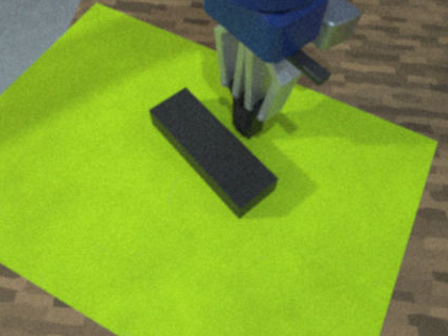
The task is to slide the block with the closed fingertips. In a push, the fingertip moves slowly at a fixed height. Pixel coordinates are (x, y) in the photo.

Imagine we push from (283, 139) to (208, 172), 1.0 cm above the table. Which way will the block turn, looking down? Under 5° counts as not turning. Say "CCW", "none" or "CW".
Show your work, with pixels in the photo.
In the photo, it goes mostly left.
The center of mass is at (210, 149).
The push's line passes below the center of mass.
Pushing left, below the center of mass, turns it clockwise.
Answer: CW
